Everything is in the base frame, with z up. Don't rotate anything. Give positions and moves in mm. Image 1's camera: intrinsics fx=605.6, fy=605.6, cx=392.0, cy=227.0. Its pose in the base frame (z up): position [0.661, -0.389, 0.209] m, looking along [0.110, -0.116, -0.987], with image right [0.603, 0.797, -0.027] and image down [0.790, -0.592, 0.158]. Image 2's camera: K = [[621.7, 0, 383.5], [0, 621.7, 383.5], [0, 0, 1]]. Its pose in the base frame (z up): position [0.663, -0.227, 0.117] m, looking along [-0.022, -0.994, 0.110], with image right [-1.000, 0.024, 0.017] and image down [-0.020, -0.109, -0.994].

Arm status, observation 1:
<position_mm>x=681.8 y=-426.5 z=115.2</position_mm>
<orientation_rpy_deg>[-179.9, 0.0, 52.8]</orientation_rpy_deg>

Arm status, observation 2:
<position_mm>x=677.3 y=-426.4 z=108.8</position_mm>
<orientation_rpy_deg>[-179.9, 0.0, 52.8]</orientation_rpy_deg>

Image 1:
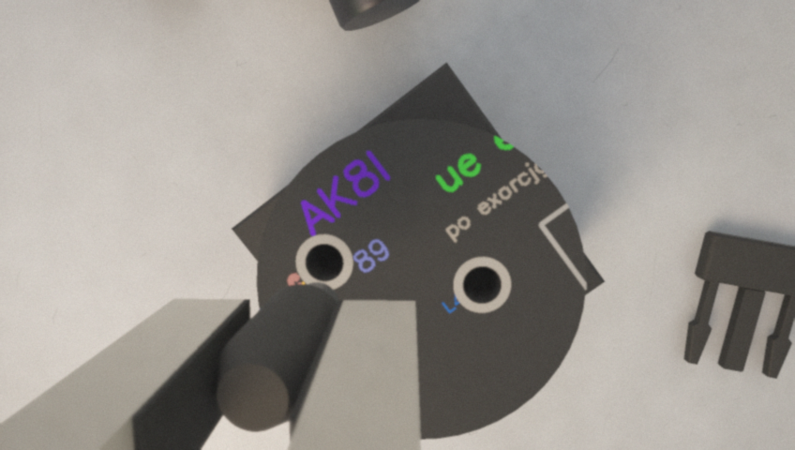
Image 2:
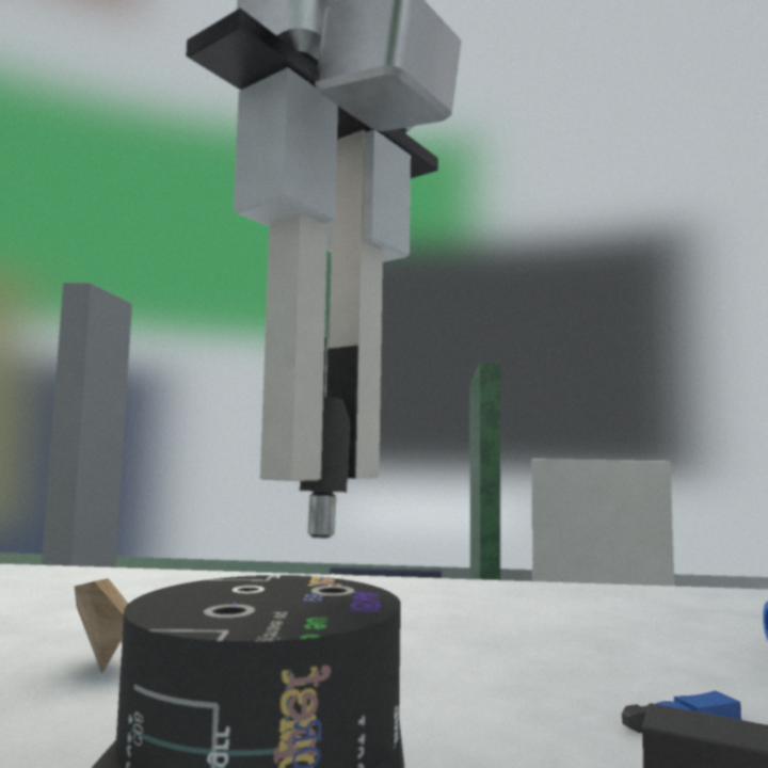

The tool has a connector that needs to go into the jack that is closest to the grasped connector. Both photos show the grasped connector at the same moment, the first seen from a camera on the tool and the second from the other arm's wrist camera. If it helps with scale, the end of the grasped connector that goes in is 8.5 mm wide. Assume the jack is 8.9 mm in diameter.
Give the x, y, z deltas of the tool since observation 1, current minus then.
x=-4.5 y=0.1 z=-6.4
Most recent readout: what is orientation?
[-179.9, 0.0, 52.8]
